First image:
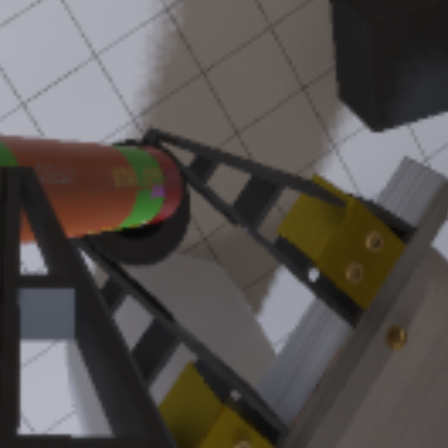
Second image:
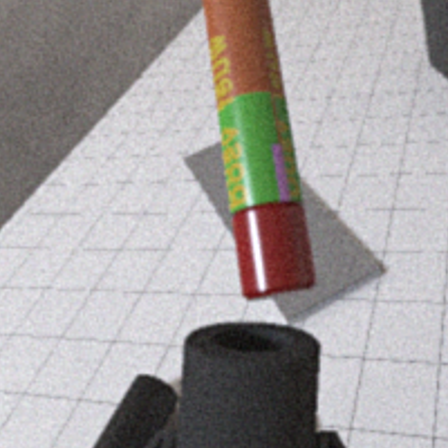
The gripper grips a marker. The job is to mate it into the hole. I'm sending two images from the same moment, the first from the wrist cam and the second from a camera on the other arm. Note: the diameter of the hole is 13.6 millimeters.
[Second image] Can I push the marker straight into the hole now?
Not yet. Swing the marker's tail end 12 degrees right and 17 degrees towards the camera, pivoting on its leading end. Shift the marker 4.2 mm left. Then guide it straight in.
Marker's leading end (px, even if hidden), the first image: (150,184)
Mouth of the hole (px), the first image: (134,201)
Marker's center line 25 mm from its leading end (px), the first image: (115,185)
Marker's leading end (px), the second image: (280,295)
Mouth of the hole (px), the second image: (253,339)
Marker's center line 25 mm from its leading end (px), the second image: (259,154)
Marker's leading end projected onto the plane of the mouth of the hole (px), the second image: (278,340)
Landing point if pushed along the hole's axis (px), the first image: (146,183)

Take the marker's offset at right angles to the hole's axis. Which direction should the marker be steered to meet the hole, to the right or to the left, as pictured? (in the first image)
It should be steered to the left.
